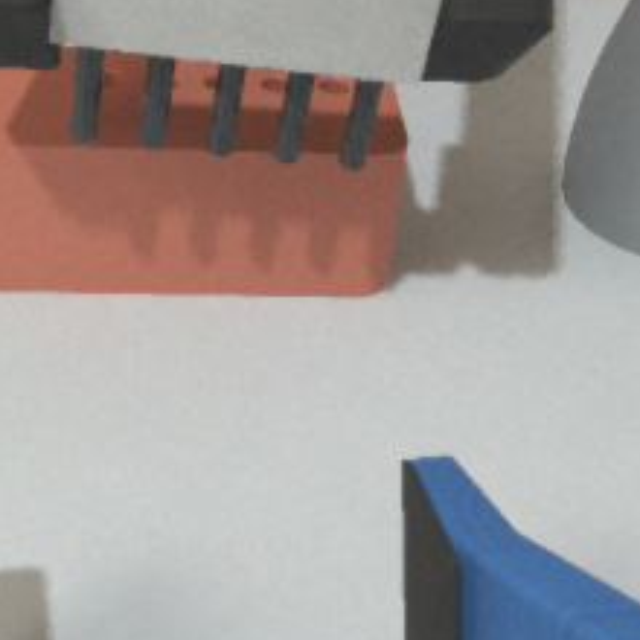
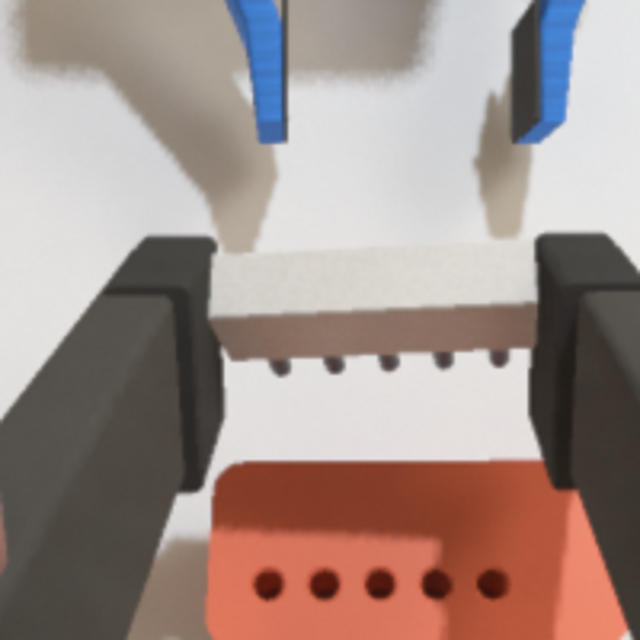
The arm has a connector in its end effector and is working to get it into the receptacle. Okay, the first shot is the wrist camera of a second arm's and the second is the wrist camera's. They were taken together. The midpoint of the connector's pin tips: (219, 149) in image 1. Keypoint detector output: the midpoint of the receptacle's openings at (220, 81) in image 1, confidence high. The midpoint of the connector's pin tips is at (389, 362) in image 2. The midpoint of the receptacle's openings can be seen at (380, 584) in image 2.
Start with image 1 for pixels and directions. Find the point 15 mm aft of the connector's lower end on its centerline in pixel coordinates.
(237, 35)
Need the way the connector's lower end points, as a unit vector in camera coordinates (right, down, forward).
[-0.16, 0.78, 0.60]
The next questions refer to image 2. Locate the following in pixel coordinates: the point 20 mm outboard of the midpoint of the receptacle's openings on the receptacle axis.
(380, 552)
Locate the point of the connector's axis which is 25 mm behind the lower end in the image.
(372, 289)
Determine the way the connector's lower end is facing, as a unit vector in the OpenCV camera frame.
[0.10, 0.38, 0.92]
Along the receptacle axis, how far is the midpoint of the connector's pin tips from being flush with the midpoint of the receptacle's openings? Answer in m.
0.008 m
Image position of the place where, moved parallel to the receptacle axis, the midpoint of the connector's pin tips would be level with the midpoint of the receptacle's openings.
(389, 382)
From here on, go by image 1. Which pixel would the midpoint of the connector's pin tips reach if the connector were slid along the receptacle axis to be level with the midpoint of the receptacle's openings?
(216, 205)
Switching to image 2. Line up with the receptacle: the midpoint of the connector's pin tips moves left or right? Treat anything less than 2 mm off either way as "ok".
ok
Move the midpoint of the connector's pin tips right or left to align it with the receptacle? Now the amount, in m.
left, 0.001 m
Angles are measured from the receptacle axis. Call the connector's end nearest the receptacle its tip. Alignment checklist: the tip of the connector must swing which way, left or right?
left
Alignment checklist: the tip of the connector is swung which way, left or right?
right
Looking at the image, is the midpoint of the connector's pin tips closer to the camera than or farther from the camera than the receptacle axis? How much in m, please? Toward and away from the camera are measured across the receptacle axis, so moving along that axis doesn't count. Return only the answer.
farther, 0.031 m
